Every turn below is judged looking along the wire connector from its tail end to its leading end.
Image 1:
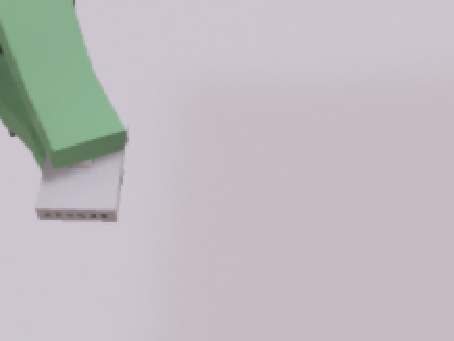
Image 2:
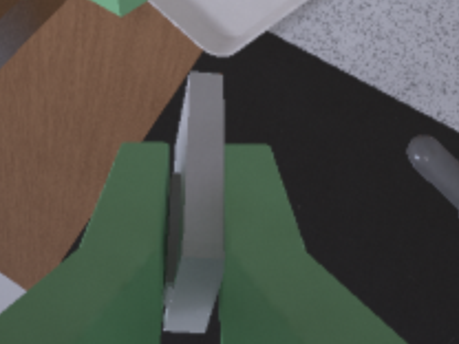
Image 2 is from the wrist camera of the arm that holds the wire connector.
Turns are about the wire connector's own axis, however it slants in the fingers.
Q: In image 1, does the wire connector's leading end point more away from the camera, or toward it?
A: Toward

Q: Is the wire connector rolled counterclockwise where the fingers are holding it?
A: No

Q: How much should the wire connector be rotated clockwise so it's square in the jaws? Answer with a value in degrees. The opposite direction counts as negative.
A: -6
